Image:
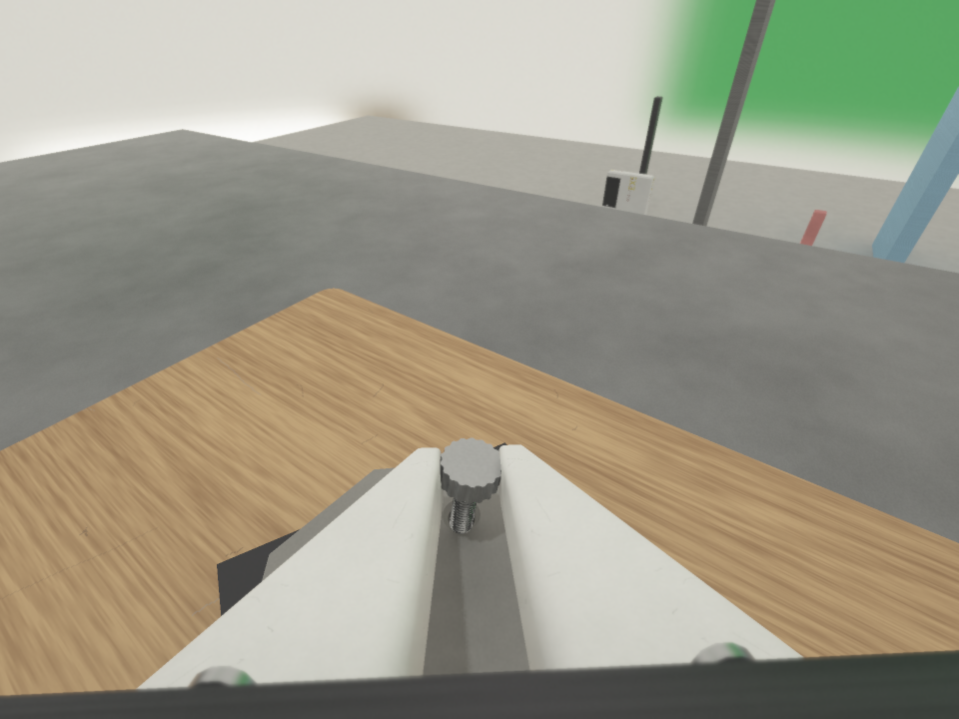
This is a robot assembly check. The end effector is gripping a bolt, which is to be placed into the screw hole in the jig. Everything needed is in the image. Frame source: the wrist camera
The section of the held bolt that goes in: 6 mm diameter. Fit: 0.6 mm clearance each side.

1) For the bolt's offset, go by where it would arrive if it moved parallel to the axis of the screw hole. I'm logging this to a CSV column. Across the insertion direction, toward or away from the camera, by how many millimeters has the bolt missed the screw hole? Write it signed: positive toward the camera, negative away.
3.4
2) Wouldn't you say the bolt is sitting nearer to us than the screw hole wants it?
Yes
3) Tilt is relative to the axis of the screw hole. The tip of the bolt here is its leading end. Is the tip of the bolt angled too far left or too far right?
Too far left
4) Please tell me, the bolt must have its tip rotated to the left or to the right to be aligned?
To the right.
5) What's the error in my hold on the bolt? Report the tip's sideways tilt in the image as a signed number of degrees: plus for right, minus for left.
-8°
